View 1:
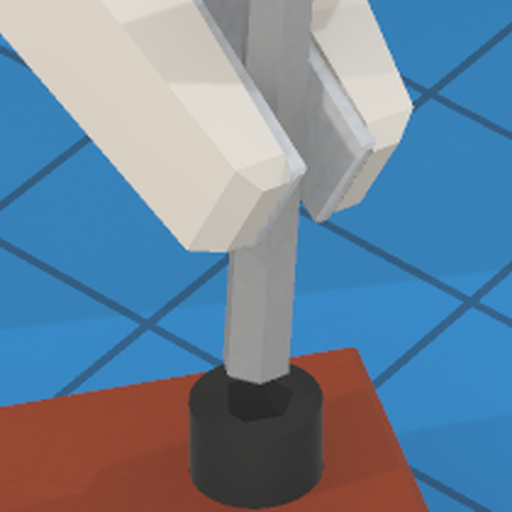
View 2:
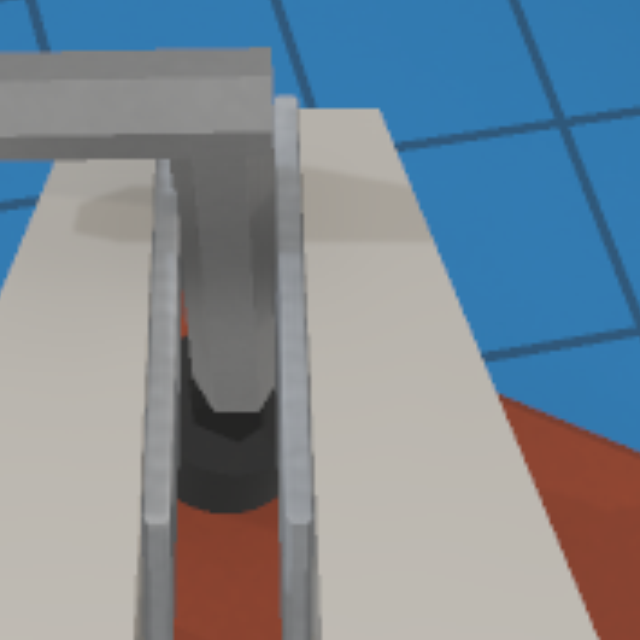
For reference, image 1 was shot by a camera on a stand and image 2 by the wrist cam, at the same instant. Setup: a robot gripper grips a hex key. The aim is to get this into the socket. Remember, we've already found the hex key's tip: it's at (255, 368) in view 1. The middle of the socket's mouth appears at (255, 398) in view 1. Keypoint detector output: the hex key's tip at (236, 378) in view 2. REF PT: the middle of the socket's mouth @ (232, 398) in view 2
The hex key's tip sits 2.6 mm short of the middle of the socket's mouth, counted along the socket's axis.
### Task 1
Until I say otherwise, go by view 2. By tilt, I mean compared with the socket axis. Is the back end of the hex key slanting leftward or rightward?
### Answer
It slants leftward.

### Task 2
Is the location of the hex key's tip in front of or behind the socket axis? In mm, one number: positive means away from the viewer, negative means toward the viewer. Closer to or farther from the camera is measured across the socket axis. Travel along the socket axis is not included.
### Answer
0.1

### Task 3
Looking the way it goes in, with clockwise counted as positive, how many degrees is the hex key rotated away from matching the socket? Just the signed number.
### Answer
-23.2

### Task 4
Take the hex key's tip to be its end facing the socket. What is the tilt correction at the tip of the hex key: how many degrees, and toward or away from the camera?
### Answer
3.5° toward the camera

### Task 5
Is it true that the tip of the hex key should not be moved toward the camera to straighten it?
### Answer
No

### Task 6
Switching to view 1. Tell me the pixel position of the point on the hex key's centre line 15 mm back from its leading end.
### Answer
(267, 172)

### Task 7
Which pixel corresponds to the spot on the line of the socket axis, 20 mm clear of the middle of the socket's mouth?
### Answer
(252, 153)

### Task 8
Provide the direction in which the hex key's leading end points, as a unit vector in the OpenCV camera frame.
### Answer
[-0.09, 0.92, 0.39]

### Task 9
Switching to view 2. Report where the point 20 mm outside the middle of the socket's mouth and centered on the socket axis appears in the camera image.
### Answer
(267, 232)

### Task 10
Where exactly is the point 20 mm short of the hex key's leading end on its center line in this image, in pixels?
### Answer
(226, 221)

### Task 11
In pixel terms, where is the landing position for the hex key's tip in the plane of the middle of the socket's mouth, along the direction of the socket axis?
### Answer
(232, 397)

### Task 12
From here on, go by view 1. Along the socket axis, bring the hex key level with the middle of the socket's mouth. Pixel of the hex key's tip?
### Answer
(255, 399)
